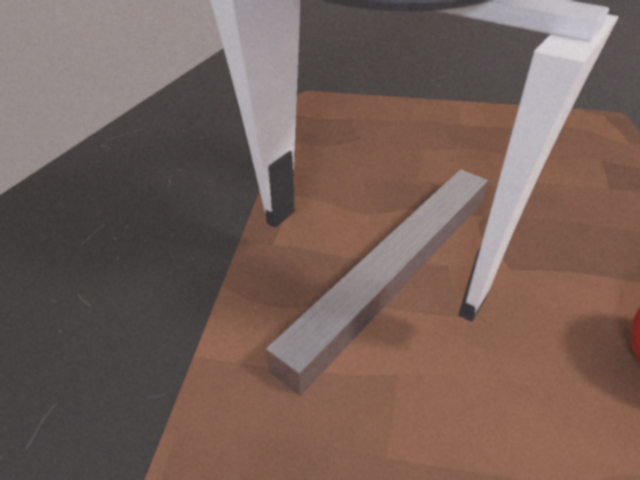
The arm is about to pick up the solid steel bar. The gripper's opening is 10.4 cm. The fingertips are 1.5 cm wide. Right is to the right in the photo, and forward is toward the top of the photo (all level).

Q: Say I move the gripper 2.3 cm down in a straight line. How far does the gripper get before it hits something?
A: All the way
